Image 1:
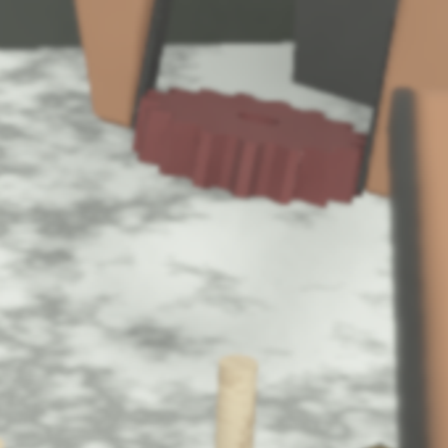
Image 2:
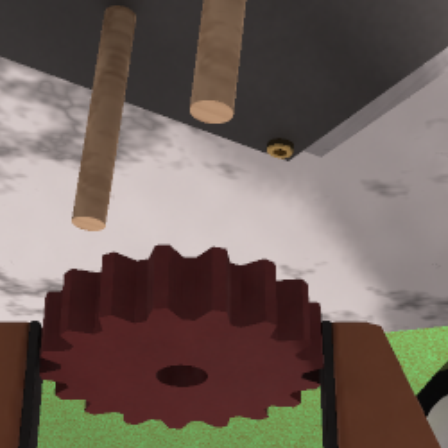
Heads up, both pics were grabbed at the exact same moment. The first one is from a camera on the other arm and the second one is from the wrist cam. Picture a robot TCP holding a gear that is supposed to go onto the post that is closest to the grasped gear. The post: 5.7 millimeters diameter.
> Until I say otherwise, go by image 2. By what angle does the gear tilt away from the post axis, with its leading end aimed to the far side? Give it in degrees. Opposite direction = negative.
9

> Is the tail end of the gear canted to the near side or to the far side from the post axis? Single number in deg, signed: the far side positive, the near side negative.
-9

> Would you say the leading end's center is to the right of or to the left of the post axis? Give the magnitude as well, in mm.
0.5 mm left

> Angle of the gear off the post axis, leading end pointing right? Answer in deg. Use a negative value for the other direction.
-5

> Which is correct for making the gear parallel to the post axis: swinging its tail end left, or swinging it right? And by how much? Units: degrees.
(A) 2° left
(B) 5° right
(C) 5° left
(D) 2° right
C

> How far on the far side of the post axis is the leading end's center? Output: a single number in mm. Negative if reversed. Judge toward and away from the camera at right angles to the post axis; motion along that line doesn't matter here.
-1.2

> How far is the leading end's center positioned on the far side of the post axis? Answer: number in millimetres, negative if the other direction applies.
-1.2

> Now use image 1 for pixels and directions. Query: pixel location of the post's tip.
(238, 362)

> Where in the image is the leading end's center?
(247, 171)

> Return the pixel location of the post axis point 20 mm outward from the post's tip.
(244, 232)

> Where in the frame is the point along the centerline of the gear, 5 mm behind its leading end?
(254, 136)

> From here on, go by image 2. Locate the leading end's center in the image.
(182, 318)

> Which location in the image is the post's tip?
(211, 112)

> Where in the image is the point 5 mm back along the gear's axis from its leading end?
(182, 356)

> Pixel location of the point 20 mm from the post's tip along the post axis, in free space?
(194, 255)

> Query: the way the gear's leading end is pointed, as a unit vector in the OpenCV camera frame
[0.00, -0.90, 0.43]

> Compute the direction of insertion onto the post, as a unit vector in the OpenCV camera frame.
[0.10, -0.95, 0.29]

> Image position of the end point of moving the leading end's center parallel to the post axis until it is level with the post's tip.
(208, 106)

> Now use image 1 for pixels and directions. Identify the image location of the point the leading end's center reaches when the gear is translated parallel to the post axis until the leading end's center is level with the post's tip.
(238, 359)

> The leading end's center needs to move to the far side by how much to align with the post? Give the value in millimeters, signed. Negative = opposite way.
-1.3

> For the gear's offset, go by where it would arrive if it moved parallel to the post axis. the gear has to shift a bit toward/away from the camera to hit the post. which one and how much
toward, 1.3 mm

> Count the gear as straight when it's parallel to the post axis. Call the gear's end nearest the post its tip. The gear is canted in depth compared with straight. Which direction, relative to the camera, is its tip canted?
Toward the camera

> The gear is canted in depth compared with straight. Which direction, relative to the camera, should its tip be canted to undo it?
Away from the camera
